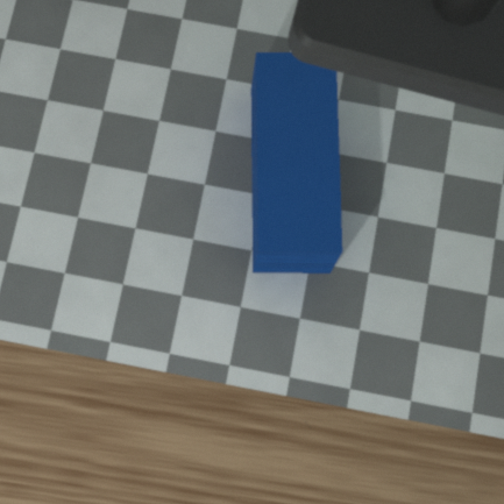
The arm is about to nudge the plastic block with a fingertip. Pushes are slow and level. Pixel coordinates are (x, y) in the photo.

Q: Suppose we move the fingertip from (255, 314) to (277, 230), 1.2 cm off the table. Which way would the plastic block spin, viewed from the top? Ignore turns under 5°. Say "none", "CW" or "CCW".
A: none

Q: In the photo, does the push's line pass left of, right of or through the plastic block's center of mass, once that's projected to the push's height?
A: Through it

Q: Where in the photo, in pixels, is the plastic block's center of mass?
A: (293, 164)

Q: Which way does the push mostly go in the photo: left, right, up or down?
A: up
